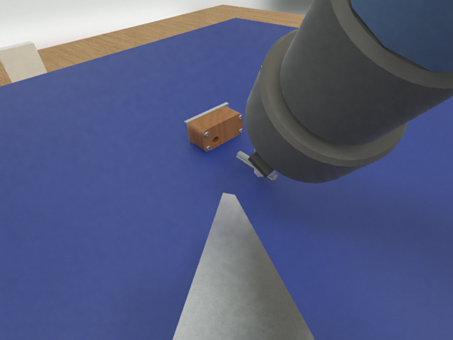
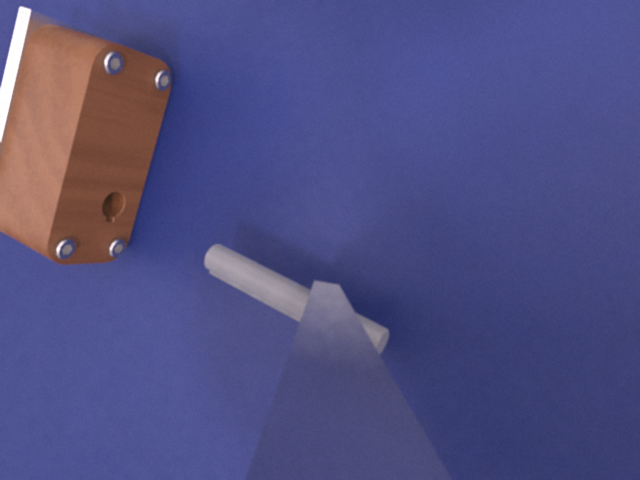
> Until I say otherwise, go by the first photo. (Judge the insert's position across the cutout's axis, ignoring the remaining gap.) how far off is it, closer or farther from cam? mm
closer, 1.1 mm
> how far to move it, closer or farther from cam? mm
farther, 1.1 mm
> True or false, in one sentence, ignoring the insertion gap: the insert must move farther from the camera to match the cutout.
True, it must move farther from the camera.
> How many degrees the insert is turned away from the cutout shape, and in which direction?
16° counterclockwise
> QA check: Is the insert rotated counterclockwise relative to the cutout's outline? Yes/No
Yes
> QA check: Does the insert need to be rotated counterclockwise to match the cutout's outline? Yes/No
No
